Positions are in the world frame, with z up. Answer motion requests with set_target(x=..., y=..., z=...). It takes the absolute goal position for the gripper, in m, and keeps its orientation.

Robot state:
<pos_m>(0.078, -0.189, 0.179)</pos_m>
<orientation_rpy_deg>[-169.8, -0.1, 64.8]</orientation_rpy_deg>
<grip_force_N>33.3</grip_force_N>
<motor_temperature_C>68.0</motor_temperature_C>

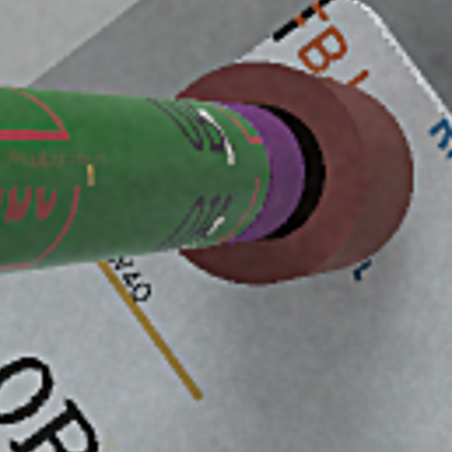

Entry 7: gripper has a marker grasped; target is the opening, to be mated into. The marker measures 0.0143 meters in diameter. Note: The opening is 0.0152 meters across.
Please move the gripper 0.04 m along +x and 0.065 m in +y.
set_target(x=0.118, y=-0.124, z=0.179)
